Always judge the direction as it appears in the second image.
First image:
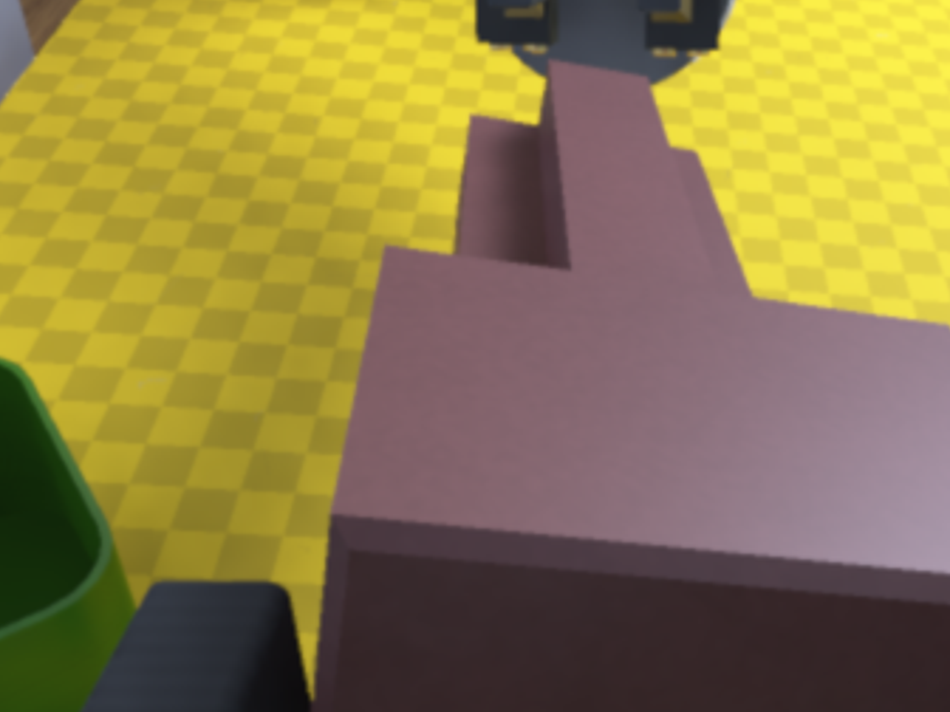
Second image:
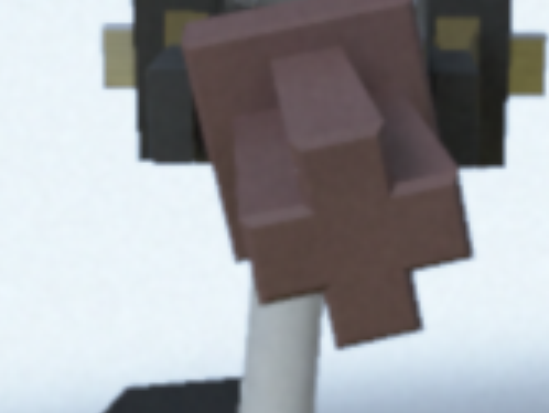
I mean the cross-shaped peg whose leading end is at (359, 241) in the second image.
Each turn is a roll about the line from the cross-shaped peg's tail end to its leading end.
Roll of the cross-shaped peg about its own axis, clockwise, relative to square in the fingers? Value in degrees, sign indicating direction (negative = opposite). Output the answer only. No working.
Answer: -12
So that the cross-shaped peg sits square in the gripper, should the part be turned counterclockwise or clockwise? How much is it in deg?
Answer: 12° clockwise
